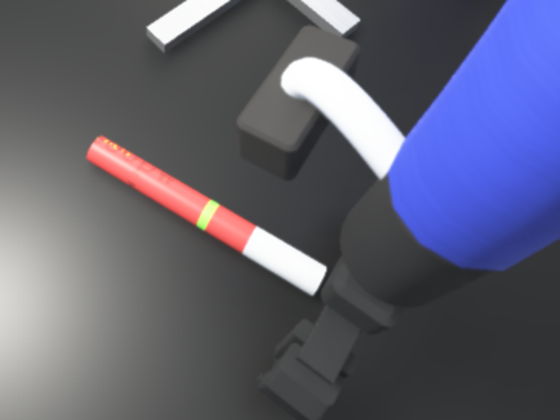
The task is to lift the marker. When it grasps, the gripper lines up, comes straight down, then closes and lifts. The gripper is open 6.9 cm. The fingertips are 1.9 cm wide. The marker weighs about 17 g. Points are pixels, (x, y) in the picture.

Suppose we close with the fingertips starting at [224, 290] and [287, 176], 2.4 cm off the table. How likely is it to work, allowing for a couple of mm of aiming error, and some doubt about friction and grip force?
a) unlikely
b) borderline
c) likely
a
